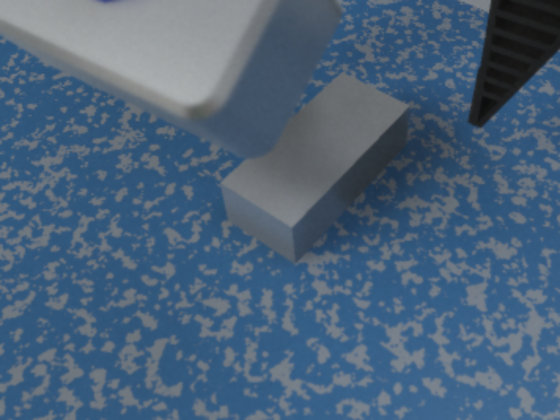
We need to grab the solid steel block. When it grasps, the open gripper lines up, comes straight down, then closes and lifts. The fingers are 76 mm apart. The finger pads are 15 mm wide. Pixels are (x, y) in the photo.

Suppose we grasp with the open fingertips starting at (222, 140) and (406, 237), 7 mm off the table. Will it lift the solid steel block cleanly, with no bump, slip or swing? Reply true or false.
true
